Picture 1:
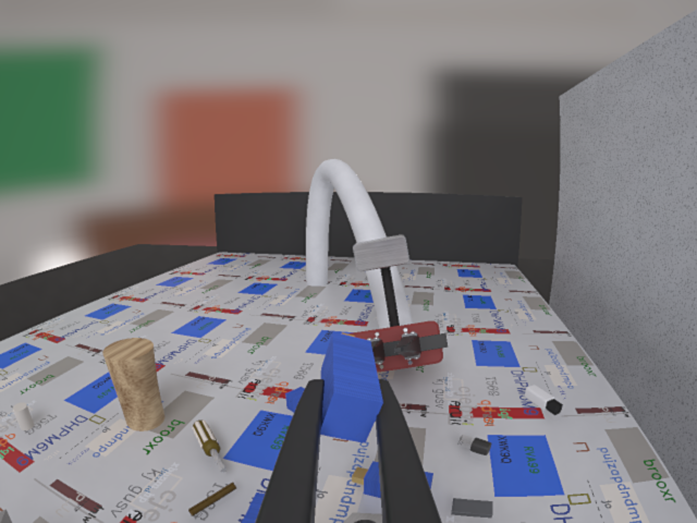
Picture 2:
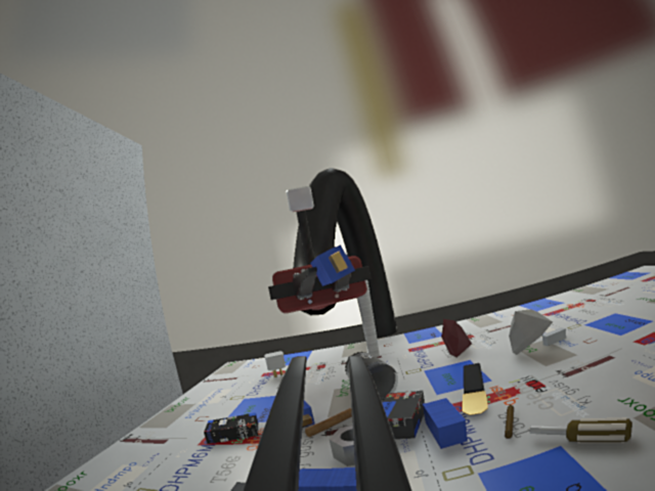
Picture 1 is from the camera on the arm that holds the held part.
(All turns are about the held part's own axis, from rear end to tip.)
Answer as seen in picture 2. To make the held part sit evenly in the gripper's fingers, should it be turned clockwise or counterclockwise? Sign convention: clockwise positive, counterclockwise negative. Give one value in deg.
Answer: 17
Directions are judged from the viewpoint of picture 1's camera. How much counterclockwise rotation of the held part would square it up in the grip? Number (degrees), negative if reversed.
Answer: 17
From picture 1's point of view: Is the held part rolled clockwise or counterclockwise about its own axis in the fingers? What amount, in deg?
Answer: clockwise, 17 degrees
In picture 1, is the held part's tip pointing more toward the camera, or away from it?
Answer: away
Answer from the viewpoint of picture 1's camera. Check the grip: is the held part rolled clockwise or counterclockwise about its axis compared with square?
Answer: clockwise
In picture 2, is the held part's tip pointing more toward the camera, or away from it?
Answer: toward
